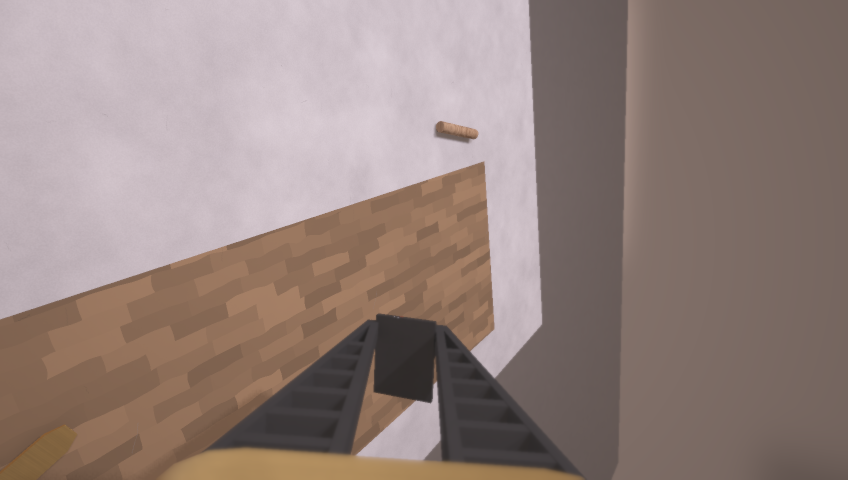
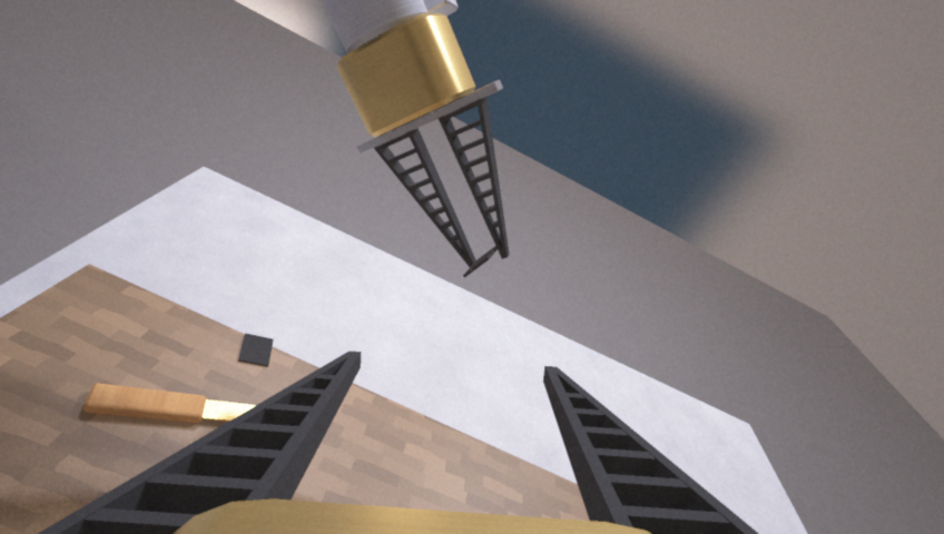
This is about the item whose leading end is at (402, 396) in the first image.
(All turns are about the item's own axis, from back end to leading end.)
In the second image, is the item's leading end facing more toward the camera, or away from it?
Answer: toward
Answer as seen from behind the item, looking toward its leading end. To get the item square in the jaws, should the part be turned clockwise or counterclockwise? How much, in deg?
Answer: counterclockwise, 18°
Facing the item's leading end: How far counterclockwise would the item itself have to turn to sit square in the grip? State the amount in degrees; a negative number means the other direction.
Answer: -18
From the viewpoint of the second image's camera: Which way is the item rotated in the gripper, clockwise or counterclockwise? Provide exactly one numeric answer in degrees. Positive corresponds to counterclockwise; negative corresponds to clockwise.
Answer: 18
